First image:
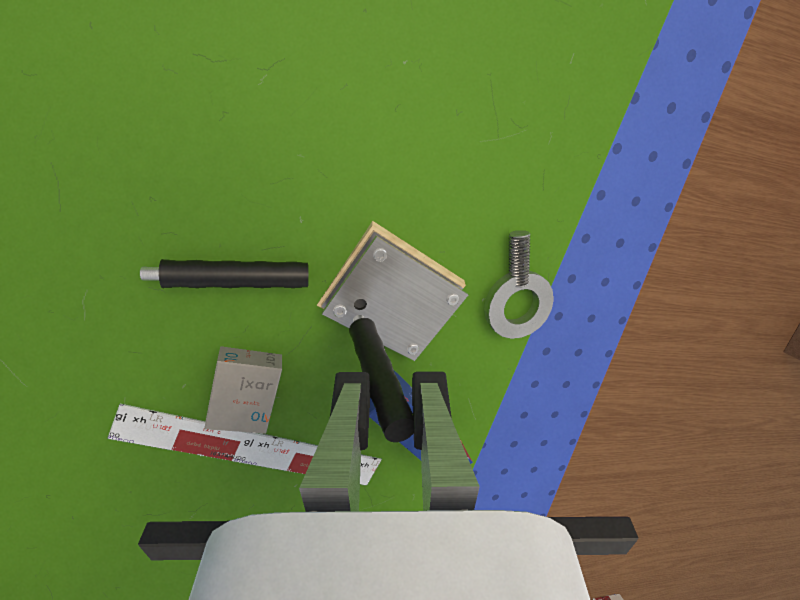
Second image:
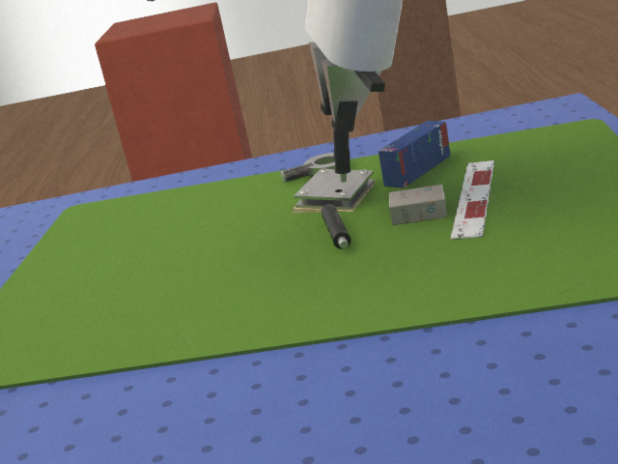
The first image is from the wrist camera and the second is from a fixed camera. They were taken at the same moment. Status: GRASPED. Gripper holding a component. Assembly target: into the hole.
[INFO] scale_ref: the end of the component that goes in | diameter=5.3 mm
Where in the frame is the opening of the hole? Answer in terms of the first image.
(360, 304)

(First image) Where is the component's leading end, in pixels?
(358, 319)

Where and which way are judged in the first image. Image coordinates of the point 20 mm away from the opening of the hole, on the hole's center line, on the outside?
(366, 328)

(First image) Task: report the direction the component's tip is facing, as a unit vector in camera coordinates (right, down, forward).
[-0.29, -0.52, 0.81]

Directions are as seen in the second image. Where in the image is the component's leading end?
(343, 181)

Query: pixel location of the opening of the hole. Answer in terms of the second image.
(338, 190)

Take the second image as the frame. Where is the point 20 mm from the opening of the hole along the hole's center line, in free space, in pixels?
(335, 164)

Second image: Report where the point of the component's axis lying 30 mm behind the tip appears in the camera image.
(341, 139)

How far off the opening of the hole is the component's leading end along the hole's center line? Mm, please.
7 mm

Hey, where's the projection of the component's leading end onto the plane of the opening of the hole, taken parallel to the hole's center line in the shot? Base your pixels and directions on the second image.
(344, 190)

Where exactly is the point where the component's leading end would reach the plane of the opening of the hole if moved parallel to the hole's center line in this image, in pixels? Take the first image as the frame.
(356, 311)

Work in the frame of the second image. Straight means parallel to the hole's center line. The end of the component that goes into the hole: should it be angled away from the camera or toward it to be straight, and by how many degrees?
Away from the camera, 6°

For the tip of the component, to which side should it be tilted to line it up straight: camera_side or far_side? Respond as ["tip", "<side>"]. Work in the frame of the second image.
["tip", "far_side"]

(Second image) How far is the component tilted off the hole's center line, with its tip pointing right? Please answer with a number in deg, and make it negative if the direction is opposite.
-3

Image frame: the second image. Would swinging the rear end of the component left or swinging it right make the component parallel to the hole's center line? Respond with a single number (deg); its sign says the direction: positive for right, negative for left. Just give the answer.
-3

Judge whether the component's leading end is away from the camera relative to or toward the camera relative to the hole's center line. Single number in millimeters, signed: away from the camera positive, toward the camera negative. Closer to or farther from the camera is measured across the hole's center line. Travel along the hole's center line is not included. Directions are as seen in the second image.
-1

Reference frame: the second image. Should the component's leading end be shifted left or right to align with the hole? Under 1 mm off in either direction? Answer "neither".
Left

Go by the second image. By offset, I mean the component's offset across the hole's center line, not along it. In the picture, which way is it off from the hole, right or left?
right

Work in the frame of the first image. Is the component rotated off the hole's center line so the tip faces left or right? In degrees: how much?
Left, 4°

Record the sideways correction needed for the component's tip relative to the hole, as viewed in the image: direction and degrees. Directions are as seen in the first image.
Right, 4°
